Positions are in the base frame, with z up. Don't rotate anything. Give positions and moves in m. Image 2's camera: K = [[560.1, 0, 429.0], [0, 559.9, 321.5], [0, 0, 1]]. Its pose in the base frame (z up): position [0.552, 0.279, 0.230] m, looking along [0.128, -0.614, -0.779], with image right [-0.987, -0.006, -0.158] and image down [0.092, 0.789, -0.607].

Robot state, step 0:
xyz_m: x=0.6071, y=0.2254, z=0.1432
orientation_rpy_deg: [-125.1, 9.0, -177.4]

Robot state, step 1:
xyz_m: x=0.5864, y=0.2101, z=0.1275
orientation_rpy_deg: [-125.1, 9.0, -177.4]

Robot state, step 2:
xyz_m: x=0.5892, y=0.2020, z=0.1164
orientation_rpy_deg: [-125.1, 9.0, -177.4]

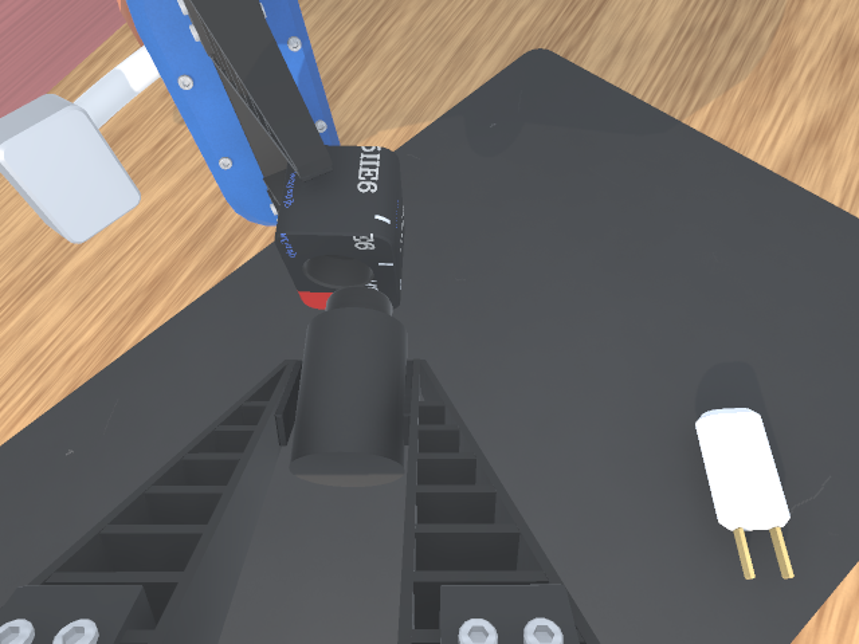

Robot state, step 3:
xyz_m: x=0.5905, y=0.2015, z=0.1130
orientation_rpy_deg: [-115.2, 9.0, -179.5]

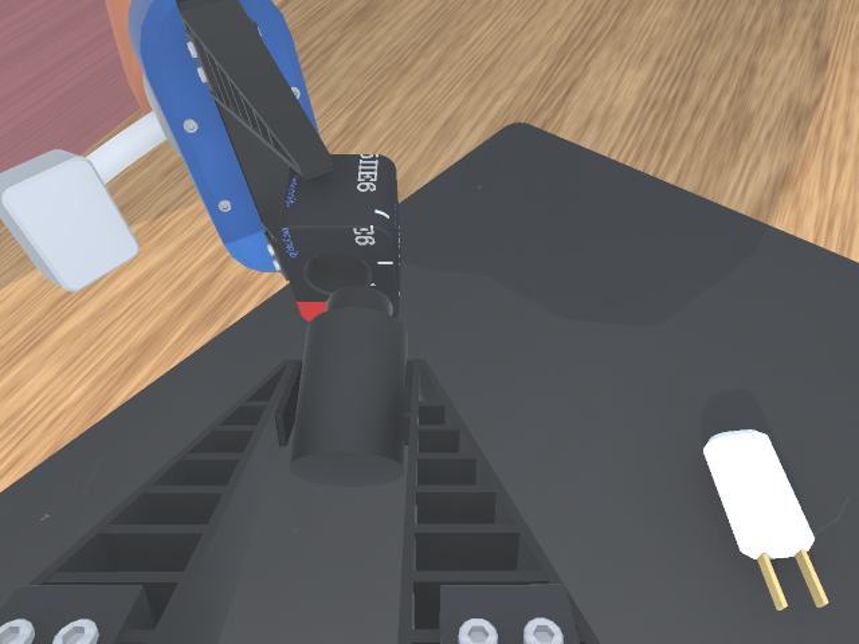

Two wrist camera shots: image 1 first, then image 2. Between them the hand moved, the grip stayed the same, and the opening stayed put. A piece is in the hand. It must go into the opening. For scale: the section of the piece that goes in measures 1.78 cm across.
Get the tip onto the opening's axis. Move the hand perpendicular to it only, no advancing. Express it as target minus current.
x=0.0061, y=0.0002, z=0.0026
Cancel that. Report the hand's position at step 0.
x=0.6071, y=0.2254, z=0.1432
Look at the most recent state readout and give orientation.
[-115.2, 9.0, -179.5]
